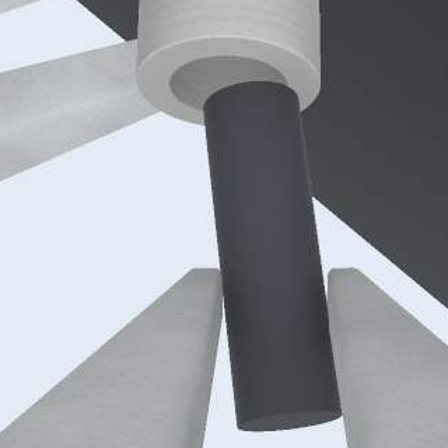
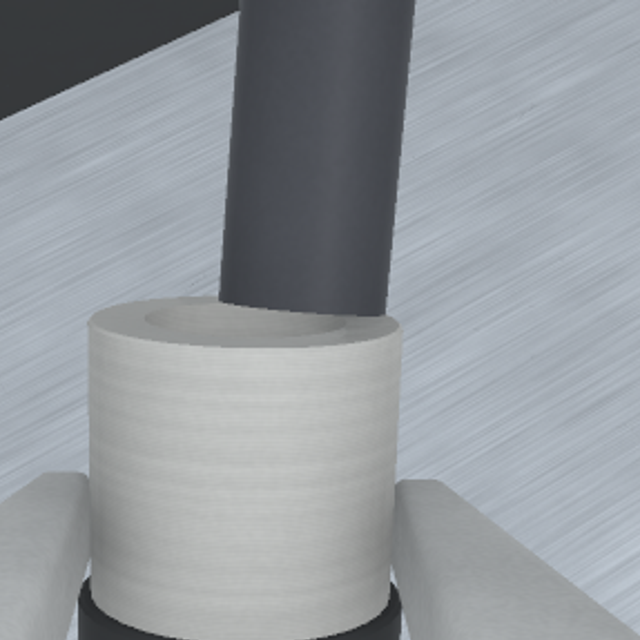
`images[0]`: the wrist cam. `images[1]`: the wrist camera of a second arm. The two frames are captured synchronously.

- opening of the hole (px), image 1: (228, 87)
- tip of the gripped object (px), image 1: (251, 105)
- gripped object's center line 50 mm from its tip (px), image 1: (282, 361)
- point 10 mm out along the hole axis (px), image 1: (228, 136)
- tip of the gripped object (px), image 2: (302, 307)
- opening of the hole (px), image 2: (245, 319)
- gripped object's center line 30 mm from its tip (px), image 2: (326, 19)
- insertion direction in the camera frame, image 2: [-0.03, 0.95, 0.30]
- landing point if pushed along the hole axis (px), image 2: (301, 318)
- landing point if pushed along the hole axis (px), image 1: (251, 99)
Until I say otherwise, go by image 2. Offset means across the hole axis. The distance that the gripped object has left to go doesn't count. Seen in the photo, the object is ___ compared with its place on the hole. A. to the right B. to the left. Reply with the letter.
A
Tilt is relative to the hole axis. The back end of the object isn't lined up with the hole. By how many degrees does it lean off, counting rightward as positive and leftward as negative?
+3°
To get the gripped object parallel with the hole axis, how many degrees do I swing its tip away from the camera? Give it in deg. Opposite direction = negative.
6
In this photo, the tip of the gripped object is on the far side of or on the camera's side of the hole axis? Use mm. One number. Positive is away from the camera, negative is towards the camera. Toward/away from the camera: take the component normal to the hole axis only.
2
